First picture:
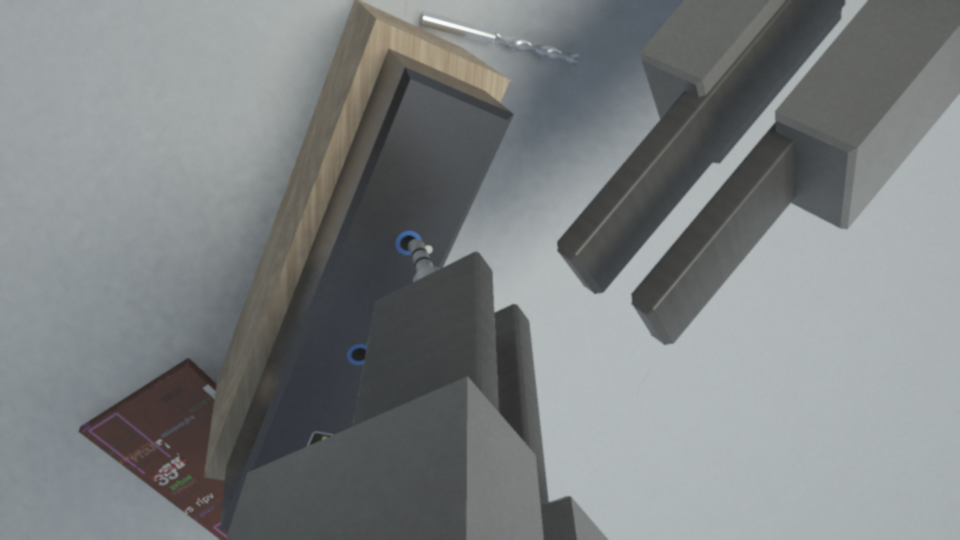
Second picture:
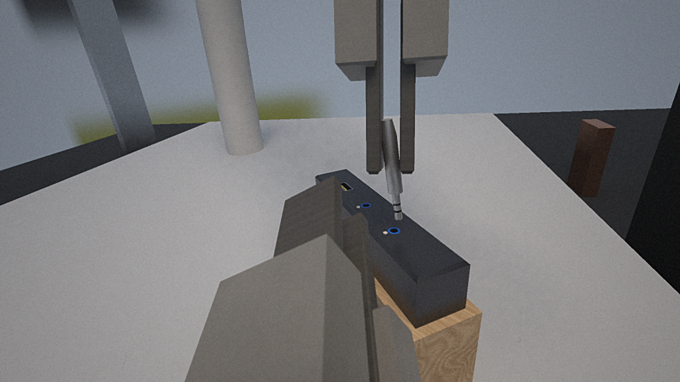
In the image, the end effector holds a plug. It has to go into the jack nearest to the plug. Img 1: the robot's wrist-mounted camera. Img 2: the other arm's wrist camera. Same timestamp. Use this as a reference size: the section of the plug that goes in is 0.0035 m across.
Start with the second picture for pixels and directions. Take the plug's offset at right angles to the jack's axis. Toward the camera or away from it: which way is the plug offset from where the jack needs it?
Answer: Toward
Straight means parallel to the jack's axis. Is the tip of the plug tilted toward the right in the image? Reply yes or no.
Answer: yes
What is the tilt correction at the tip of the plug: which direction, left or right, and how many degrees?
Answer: Left, 6°
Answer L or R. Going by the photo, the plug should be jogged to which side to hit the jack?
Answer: L
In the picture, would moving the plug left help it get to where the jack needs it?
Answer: Yes
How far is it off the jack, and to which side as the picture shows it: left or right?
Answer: 2.3 mm to the right
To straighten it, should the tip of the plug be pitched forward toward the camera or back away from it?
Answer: The tip should be pitched back away from the camera.
